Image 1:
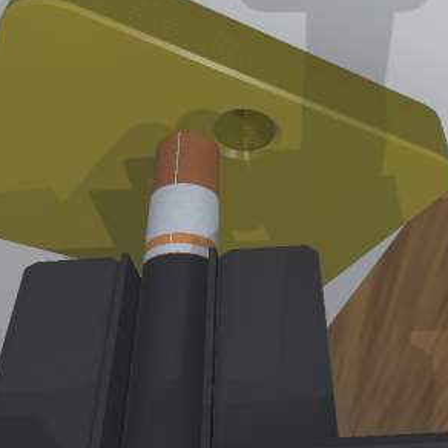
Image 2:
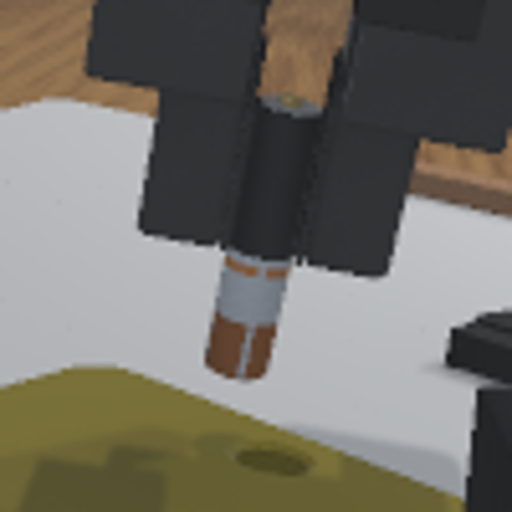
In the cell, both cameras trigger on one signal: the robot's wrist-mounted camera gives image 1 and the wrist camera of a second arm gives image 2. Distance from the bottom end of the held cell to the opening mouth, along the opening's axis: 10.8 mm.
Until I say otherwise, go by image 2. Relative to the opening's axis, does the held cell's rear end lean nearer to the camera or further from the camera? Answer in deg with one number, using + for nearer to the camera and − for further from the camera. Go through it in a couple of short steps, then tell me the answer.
If it were straight, the held cell would be seen about 72° from end-on
It's seen about 67° from end-on
Its rear end leans 72 - 67 = 5° nearer to the camera, so its leading end points further from the camera
Answer: 5
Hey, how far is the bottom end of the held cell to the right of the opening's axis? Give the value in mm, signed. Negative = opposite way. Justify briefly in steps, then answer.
Leading end at (234, 367), opening at (272, 457)
Gap along the axis ≈ 10.8 mm
Pushed straight in, it lands at (224, 429)
Its miss has a component of 51.9 px to the left
Scale that way ≈ 6.21 px/mm
Offset = 51.9 / 6.21 = 8.4 mm
Answer: -8.4
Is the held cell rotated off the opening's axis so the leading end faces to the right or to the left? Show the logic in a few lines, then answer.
Leading end at (234, 367)
30 mm back along its center line: (272, 192)
If it were straight, that would be at (265, 187)
The difference has a component of 8.2 px to the right
At about 6.48 px/mm, that's 8.2 / 6.48 = 1.3 mm
Its rear end leans asin(1.3 / 30) = 2° that way, so its leading end points to the left
Answer: left
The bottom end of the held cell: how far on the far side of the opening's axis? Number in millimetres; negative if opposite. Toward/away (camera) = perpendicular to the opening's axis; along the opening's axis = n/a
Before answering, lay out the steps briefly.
Image 2: leading end at (234, 367), opening at (272, 457)
Image 1: leading end at (188, 150), opening at (244, 135)
Let g be the gap along the axis, d the offset away from image 2's camera, and s the offset to the right in image 2
s ≈ -8.4 mm
In image 2 it looks 13.2 mm out along the axis: 0.93 g + 0.36 d + 0.01 s = 13.2
In image 1 it looks 2.8 mm out along the axis: 0.74 g - 0.67 d - 0.07 s = 2.8
Solving: g = 10.9 mm, d = 8.7 mm
Answer: 8.7
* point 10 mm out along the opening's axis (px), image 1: (242, 177)
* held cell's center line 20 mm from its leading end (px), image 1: (180, 264)
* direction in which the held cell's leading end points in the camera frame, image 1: [-0.04, -0.76, 0.64]
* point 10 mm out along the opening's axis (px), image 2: (283, 398)
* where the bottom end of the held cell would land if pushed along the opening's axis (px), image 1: (194, 104)
